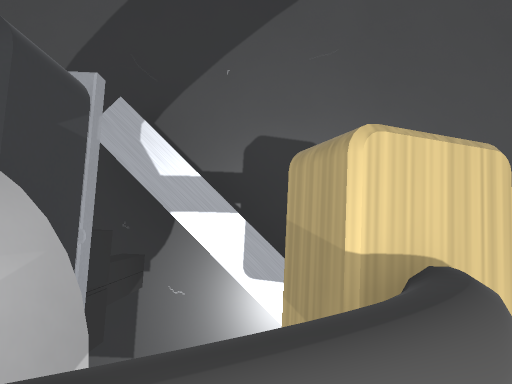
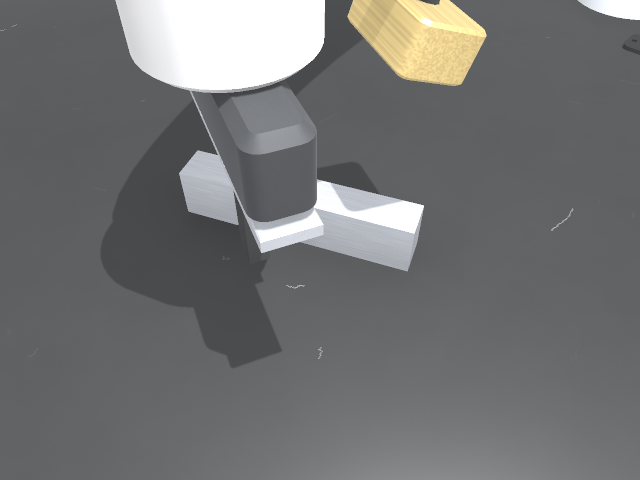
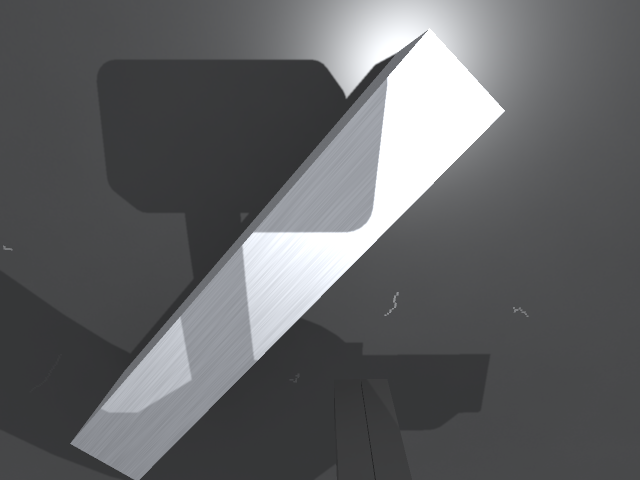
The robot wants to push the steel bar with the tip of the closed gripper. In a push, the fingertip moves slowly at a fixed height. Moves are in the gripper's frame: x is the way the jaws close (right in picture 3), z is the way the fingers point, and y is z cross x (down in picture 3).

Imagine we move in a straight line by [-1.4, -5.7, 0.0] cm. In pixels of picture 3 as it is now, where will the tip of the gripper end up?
[305, 185]

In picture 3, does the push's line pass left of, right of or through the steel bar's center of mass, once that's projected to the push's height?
Right of it

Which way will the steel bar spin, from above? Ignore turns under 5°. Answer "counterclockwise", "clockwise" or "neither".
counterclockwise

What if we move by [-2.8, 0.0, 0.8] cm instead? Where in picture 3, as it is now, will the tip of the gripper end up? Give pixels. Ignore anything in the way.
[261, 372]

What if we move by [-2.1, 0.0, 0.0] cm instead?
[283, 392]
